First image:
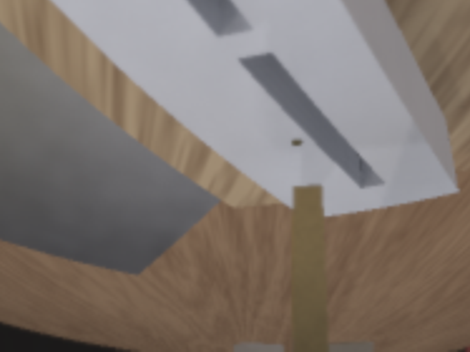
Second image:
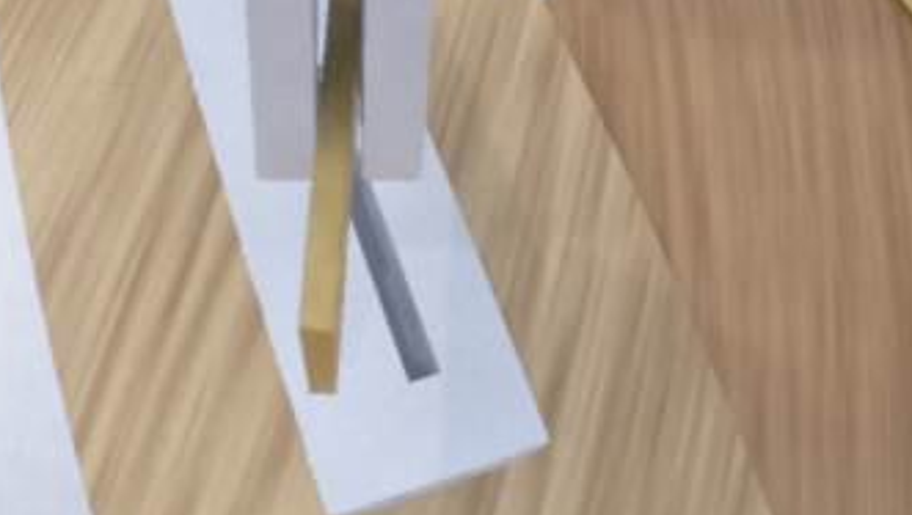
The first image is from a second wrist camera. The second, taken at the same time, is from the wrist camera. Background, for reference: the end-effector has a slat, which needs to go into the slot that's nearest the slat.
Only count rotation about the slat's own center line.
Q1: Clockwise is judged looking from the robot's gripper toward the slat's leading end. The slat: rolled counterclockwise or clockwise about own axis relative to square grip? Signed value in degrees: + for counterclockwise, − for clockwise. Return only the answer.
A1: -4
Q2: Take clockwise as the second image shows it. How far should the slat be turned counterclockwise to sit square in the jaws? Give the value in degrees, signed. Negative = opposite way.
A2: +4
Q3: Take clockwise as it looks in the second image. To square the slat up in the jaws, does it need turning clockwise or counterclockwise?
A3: Counterclockwise
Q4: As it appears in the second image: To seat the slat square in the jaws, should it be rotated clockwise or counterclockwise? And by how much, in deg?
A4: Counterclockwise, 4°
